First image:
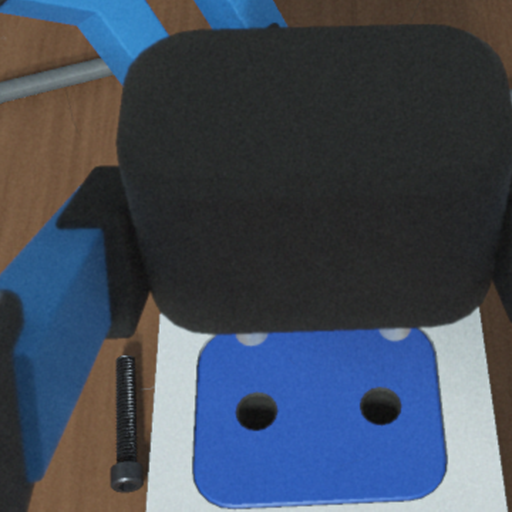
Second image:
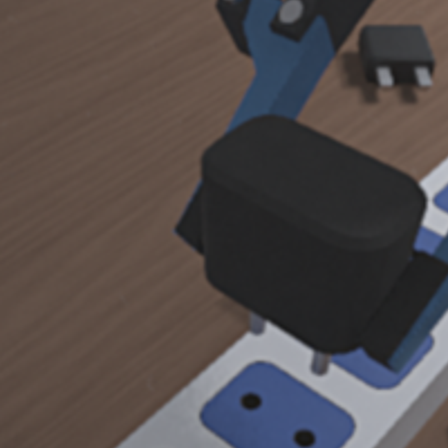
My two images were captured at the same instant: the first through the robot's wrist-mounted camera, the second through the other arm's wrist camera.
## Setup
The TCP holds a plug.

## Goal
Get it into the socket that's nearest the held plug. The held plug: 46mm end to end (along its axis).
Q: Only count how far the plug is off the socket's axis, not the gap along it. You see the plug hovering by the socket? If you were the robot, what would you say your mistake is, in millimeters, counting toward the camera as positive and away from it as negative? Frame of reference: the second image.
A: -1.9 mm
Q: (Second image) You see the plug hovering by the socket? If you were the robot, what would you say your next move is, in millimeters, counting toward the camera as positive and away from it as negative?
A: +1.9 mm
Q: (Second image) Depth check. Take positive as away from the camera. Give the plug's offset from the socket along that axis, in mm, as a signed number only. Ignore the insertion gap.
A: +1.9
